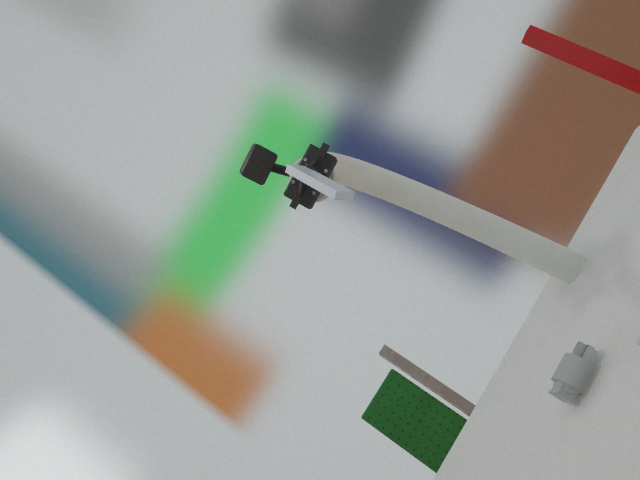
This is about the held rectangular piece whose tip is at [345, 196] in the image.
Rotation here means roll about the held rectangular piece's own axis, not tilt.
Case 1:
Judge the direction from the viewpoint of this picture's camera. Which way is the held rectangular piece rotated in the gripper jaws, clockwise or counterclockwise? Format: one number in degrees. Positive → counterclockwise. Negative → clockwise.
+18
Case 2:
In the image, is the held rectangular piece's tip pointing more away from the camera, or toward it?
Toward
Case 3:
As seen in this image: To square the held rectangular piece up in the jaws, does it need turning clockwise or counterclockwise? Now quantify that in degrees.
Clockwise, 18°
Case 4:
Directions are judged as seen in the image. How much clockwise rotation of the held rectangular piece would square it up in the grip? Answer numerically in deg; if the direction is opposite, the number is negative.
+18
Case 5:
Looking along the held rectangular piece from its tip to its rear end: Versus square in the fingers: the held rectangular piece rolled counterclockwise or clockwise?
Counterclockwise
